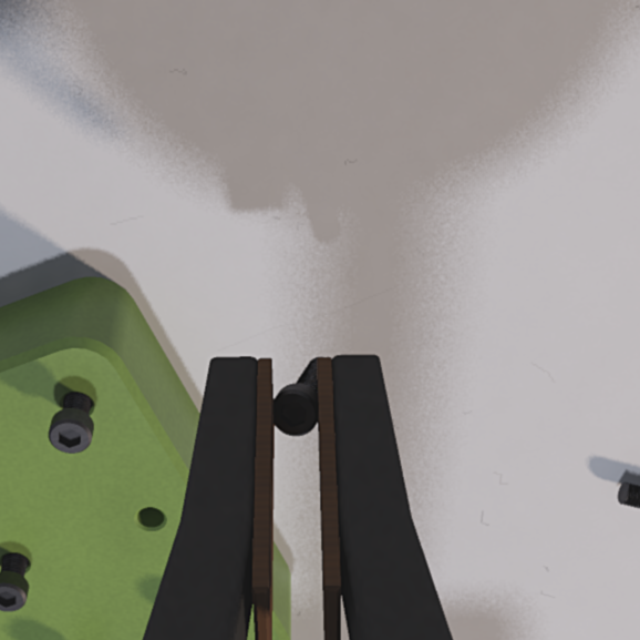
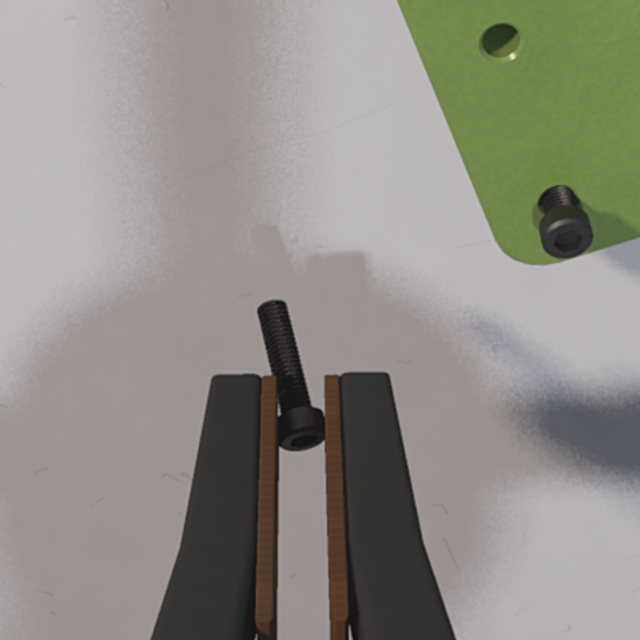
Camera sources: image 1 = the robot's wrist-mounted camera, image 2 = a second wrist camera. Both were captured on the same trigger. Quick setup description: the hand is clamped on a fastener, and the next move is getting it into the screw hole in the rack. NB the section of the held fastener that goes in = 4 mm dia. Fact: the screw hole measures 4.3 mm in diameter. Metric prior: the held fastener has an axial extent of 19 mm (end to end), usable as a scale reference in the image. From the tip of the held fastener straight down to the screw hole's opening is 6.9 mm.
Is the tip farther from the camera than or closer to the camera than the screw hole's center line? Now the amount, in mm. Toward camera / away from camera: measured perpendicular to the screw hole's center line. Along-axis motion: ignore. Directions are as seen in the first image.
Closer, 35 mm
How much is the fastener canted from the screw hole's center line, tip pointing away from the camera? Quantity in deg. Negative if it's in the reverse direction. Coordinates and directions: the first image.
+17
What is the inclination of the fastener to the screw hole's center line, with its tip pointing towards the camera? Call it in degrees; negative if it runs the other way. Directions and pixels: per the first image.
-17
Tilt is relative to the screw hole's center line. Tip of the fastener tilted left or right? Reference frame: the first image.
Right
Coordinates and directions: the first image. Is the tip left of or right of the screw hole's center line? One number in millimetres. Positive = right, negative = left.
+24
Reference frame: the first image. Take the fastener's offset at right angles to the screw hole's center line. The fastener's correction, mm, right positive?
-24 mm
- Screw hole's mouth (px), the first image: [150, 519]
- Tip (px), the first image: [321, 369]
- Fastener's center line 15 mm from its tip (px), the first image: [299, 404]
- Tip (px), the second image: [271, 307]
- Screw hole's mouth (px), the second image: [501, 42]
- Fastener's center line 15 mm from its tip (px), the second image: [296, 412]
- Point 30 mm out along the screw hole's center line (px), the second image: [537, 205]
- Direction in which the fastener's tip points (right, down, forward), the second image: [-0.22, -0.86, 0.47]
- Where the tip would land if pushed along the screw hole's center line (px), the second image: [272, 271]
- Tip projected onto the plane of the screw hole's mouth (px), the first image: [320, 341]
